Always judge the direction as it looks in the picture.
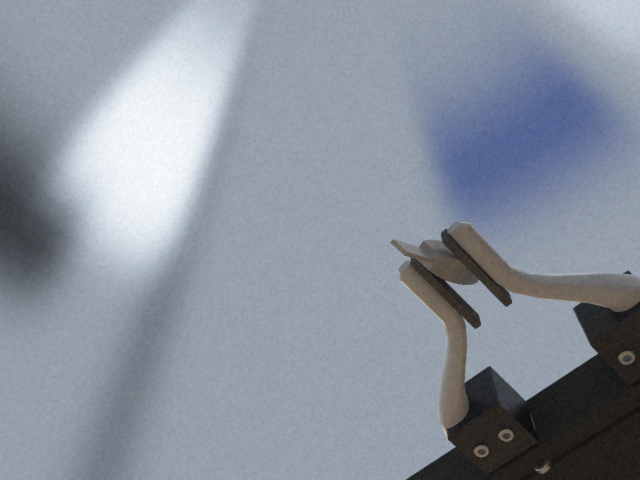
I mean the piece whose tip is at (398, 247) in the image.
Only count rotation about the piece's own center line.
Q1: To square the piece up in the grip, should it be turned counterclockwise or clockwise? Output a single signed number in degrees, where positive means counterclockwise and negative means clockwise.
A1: -14

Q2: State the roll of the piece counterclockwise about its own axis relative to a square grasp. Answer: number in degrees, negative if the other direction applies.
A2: 14
